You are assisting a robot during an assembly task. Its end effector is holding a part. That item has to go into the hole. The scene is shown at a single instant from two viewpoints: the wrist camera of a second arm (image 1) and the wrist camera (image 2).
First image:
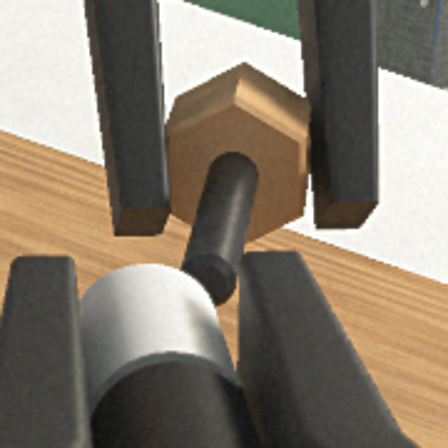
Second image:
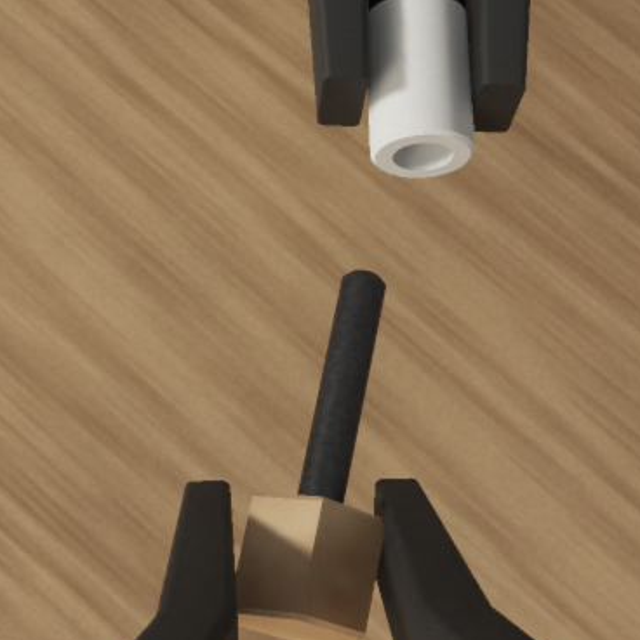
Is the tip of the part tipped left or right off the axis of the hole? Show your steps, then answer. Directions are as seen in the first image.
Tip at [206, 284]
30 mm back along its center line: [239, 149]
If it were straight, that would be at [160, 151]
The difference has a component of 76.4 px right
At about 11.76 px/mm, that's 76.4 / 11.76 = 6.5 mm
Its rear end leans asin(6.5 / 30) = 13° that way, so its tip points left
Final answer: Left
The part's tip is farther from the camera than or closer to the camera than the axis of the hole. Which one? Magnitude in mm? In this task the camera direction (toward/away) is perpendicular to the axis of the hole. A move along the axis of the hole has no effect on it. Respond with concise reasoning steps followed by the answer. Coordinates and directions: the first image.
The first image: tip at [206, 284], hole at [143, 331]
The second image: tip at [365, 276], hole at [422, 156]
Let g be the gap along the axis, d the offset away from the first image's camera, and s the offset to the right in the first image
s ≈ 5.1 mm
In the first image it looks 2.1 mm out along the axis: 0.41 g - 0.91 d + 0.04 s = 2.1
In the second image it looks 10.5 mm out along the axis: 0.9 g + 0.4 d - 0.19 s = 10.5
Solving: g = 11.4 mm, d = 3.0 mm
Final answer: 3.0 mm farther
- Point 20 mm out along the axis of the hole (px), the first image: [115, 224]
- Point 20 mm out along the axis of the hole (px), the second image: [433, 358]
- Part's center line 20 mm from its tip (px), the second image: [324, 479]
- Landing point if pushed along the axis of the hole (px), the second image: [360, 163]
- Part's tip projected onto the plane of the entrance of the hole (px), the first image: [228, 348]
